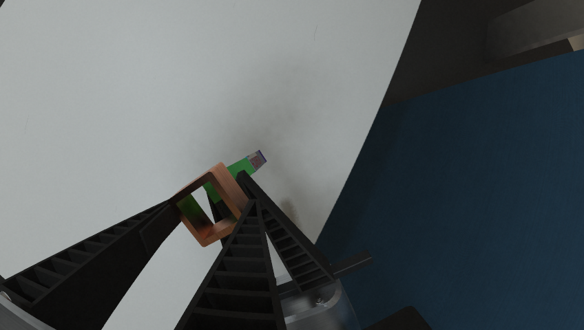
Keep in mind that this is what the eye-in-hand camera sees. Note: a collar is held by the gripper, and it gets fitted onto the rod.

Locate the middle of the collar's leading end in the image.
(216, 198)
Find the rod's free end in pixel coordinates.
(216, 187)
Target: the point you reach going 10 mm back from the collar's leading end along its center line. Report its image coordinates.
(209, 207)
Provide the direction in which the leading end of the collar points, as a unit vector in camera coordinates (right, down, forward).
[0.06, -0.28, 0.96]
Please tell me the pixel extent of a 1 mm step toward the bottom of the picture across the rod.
2.1
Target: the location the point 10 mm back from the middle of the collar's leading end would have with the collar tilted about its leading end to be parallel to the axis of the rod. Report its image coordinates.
(210, 204)
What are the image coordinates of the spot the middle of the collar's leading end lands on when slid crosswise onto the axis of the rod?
(215, 188)
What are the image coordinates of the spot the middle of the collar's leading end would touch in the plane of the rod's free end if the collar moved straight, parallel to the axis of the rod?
(218, 197)
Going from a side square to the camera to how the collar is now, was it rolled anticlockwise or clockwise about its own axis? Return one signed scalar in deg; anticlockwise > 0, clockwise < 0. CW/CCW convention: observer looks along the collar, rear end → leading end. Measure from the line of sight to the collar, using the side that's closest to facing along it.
-17
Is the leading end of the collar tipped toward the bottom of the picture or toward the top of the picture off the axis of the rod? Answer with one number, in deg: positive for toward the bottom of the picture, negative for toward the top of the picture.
-9
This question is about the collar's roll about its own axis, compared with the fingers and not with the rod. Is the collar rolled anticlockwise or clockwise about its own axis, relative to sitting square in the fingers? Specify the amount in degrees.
30 degrees anticlockwise
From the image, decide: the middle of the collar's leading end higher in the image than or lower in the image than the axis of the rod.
Lower
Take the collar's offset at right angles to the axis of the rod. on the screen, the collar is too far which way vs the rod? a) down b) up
a
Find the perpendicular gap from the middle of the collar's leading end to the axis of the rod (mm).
4.7
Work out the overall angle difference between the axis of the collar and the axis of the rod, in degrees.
9
